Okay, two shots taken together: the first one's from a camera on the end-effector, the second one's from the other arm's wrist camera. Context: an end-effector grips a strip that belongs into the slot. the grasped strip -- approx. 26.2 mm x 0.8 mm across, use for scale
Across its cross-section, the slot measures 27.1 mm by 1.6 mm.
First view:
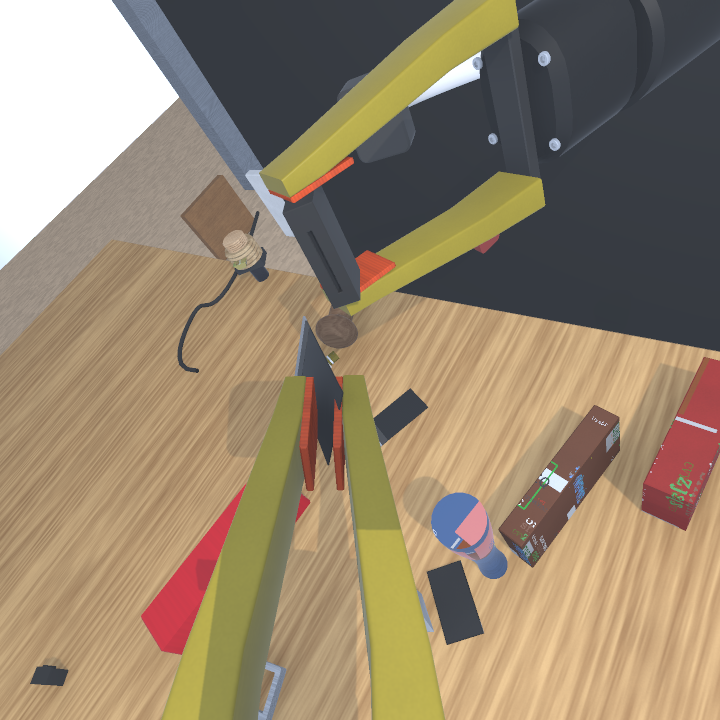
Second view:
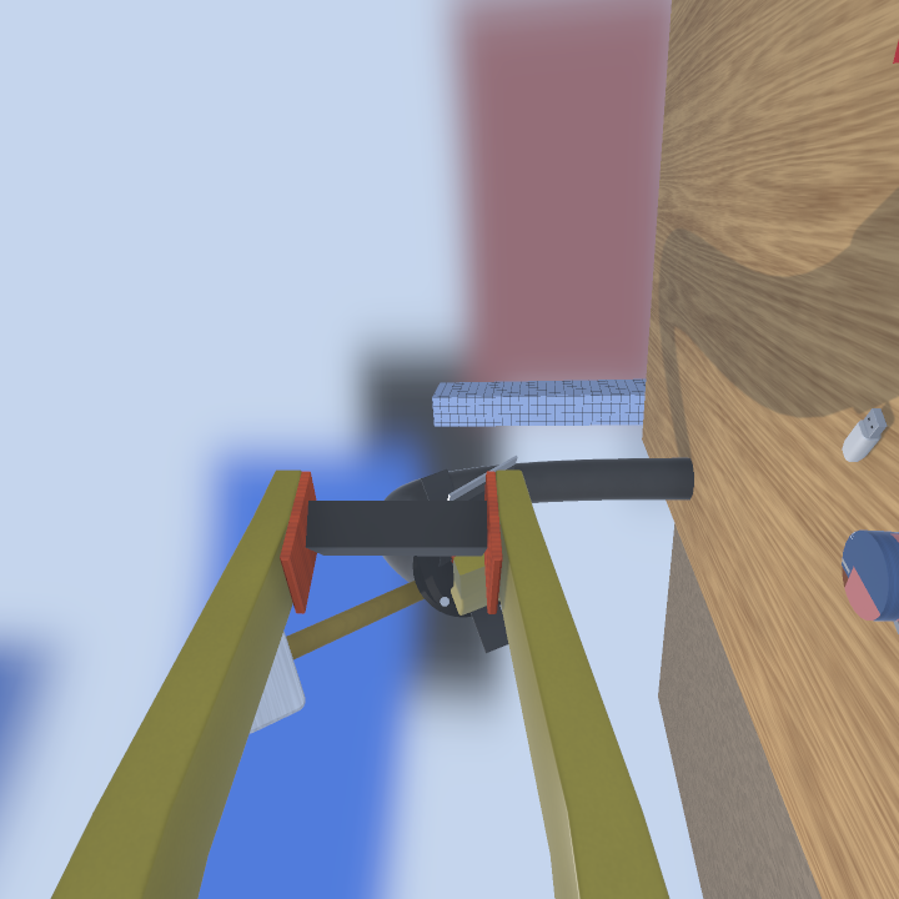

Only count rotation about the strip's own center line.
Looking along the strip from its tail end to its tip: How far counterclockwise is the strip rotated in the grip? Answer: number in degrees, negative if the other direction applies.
-12.3
